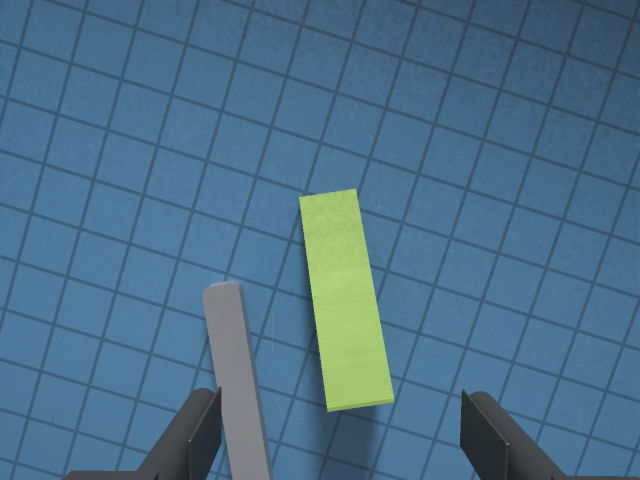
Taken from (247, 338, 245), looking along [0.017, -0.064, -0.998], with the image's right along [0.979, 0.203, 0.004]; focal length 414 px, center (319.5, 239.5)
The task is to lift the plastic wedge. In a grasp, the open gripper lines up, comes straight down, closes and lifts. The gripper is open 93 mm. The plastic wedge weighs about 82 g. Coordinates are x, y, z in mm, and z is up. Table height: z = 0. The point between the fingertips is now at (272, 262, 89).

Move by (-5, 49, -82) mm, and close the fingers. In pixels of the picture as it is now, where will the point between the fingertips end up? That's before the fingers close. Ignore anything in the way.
(341, 264)

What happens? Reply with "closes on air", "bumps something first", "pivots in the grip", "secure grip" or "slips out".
secure grip
